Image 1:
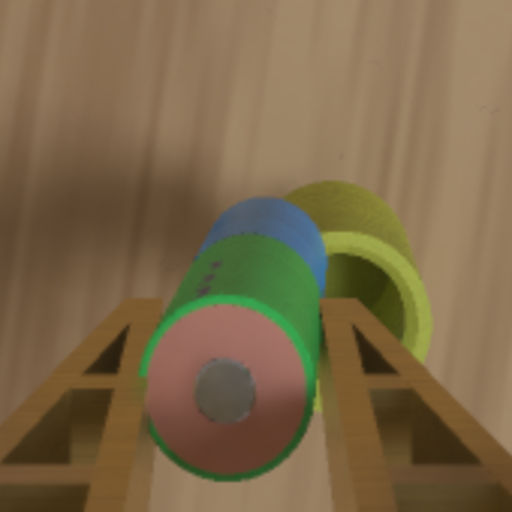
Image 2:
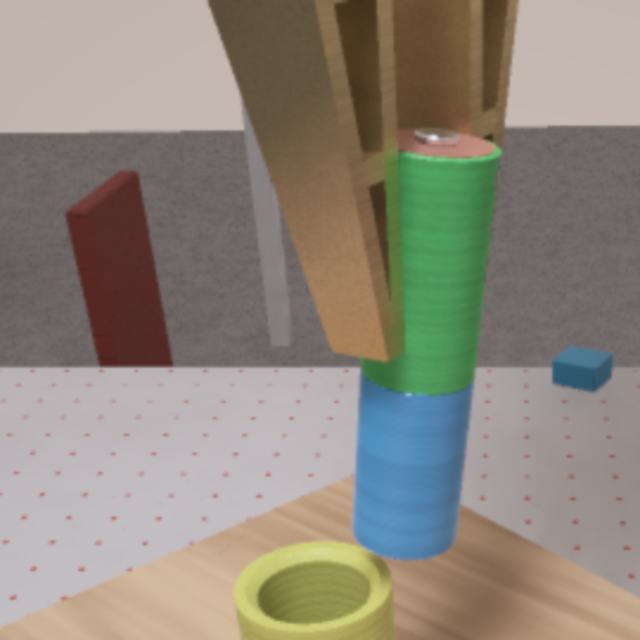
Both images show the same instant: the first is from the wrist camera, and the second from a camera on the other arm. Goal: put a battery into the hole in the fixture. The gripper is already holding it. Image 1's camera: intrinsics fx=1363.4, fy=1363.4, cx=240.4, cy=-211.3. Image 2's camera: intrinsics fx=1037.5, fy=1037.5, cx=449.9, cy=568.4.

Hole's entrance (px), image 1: (341, 322)
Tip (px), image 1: (265, 259)
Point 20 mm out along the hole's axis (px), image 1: (348, 373)
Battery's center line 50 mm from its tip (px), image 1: (237, 349)
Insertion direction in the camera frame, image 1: [0.02, 0.04, 1.00]
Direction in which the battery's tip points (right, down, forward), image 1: [0.08, 0.14, 0.99]
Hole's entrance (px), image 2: (313, 583)
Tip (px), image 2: (404, 532)
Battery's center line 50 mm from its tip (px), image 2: (427, 248)
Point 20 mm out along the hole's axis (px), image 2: (301, 484)
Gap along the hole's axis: 7.9 mm
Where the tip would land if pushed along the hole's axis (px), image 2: (406, 570)
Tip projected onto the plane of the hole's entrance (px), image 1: (265, 243)
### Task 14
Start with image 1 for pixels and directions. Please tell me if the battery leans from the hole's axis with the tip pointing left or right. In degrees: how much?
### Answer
Right, 3 degrees
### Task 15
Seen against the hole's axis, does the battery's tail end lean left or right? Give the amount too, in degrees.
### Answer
Left, 3 degrees
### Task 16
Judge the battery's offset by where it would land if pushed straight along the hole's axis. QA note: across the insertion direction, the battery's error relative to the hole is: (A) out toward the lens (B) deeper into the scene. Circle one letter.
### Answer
A
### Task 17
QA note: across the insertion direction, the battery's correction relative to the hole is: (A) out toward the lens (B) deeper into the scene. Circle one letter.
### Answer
B
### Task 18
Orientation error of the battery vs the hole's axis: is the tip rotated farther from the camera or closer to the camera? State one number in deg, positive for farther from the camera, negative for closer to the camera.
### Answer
+6
